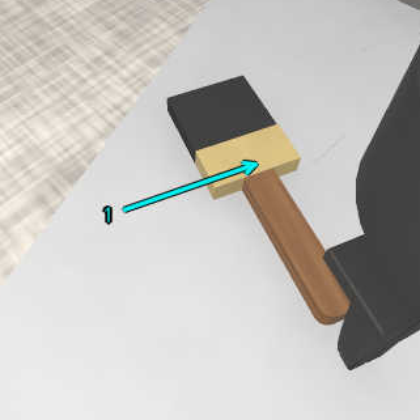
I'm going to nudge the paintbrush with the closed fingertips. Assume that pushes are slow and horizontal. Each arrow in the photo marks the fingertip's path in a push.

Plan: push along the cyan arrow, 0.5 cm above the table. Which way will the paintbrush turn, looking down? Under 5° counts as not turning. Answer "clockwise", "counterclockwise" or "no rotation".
no rotation
